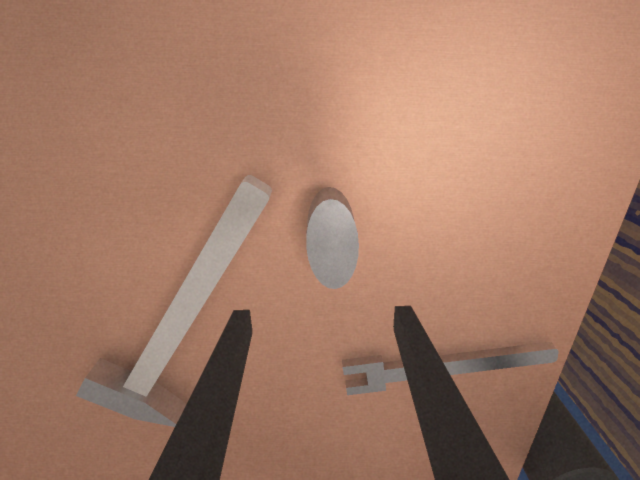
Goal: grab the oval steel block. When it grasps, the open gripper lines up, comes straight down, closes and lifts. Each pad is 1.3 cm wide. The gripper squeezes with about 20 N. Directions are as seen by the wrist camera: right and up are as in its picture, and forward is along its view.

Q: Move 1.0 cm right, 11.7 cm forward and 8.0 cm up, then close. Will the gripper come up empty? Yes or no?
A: Yes

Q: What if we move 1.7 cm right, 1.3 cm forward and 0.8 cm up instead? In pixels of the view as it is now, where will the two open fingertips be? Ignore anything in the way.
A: (293, 296) and (425, 293)

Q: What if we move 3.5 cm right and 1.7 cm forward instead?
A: (330, 312) and (459, 309)
